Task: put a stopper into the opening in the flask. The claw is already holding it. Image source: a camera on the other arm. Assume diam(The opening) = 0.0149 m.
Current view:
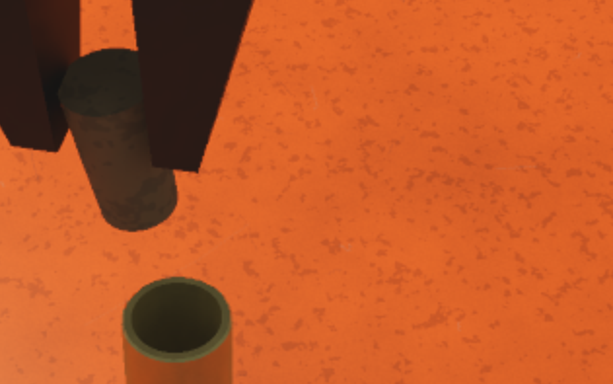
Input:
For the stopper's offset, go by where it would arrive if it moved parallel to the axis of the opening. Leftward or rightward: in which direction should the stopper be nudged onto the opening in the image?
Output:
Rightward

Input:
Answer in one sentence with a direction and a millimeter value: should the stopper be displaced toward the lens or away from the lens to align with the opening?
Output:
It should be displaced 16.8 mm toward the lens.

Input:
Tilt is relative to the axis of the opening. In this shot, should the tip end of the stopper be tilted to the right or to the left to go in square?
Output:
It should be tilted to the left.

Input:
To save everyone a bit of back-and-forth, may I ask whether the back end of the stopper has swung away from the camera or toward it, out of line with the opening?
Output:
Toward

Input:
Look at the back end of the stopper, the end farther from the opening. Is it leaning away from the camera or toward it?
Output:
Toward it
